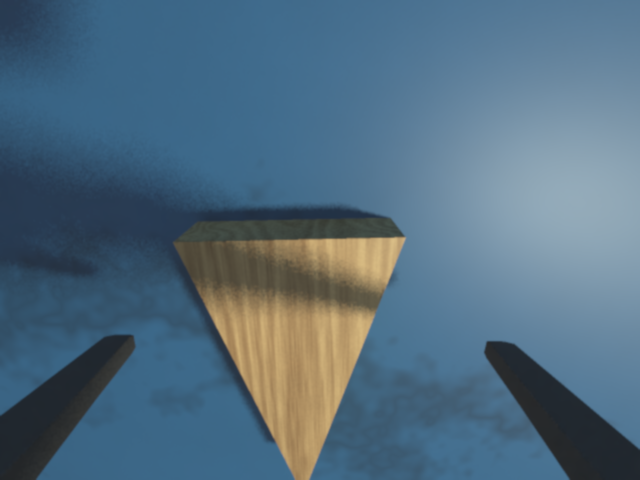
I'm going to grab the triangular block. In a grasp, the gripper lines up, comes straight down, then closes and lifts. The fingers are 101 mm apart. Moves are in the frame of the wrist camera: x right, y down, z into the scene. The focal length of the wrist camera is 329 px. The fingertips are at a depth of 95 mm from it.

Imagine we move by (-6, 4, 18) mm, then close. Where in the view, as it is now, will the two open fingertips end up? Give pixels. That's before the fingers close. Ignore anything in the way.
(148, 336) and (443, 341)

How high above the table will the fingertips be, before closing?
17 mm

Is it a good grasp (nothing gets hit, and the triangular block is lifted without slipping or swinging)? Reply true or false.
true

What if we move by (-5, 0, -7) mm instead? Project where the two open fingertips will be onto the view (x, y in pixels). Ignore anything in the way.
(101, 349) and (481, 356)

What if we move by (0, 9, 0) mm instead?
(134, 371) and (485, 377)

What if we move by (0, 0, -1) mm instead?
(131, 342) and (487, 348)
